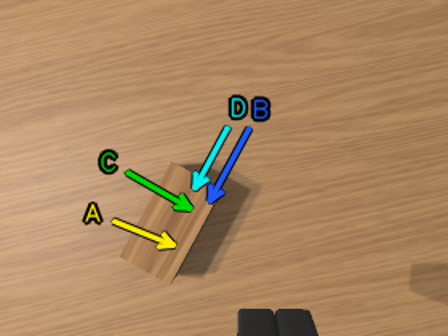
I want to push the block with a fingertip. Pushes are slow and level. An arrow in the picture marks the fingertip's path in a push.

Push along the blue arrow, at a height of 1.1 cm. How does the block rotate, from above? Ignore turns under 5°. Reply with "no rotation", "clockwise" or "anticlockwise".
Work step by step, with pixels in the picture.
The push goes from (248, 129) to (210, 200).
In the picture, it goes mostly down.
The center of mass is at (174, 221).
The push's line passes right of the center of mass.
Pushing down, right of the center of mass, turns it clockwise.
Answer: clockwise
